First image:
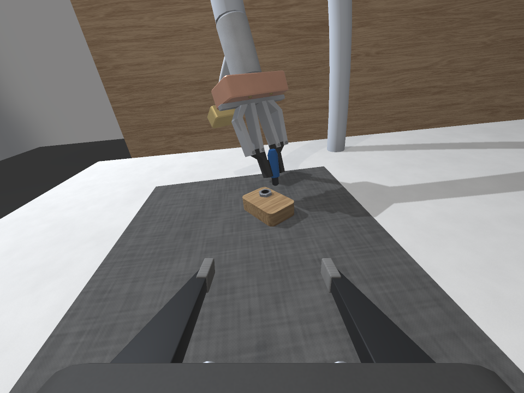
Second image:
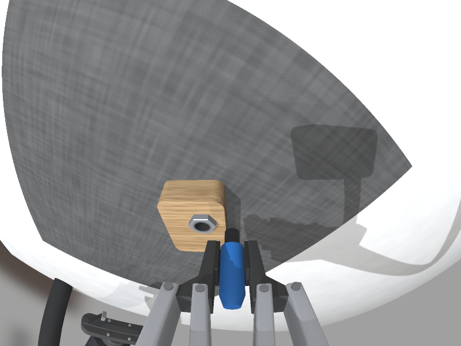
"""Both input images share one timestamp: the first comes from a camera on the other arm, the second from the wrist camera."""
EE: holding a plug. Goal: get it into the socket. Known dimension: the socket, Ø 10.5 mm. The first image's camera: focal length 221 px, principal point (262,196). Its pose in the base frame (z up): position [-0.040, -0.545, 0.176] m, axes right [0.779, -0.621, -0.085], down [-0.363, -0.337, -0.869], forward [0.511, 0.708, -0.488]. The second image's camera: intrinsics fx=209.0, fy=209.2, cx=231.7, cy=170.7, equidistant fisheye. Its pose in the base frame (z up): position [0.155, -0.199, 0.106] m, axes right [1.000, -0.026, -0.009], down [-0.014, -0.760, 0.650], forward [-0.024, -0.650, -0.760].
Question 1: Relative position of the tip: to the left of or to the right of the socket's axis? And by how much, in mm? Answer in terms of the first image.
16 mm right

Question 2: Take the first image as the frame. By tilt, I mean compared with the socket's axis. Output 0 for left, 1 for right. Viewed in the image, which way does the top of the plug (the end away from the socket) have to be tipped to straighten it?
1

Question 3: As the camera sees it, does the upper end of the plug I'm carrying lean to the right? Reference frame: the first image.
No

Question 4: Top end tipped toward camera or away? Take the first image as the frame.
away

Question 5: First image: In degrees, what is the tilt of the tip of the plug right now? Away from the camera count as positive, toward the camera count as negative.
-4°

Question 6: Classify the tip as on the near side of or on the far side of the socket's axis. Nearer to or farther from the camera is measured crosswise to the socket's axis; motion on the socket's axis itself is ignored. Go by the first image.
Far side

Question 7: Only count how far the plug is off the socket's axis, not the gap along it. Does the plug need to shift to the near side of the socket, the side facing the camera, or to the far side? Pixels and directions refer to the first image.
near

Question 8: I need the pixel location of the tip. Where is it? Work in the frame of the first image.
(275,184)

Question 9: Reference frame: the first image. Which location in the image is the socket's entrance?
(265,191)

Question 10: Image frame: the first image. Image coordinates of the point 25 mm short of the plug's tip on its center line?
(274,168)

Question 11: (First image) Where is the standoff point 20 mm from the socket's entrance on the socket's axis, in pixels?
(264,179)

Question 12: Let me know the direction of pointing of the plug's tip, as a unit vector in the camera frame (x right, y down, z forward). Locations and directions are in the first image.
[0.12, 0.89, 0.43]

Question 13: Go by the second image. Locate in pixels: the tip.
(232,230)

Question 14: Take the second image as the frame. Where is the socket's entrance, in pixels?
(202,226)

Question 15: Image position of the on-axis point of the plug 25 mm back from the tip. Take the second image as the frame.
(232,263)

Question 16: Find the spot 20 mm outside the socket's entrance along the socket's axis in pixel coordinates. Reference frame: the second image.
(199,252)

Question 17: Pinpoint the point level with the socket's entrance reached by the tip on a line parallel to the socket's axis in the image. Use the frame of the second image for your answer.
(232,226)

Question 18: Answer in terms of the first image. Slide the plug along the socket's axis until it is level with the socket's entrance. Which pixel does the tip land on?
(275,186)

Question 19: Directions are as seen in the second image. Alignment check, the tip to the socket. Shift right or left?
Left

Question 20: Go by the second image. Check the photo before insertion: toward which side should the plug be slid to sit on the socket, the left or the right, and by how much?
The left, 21 mm
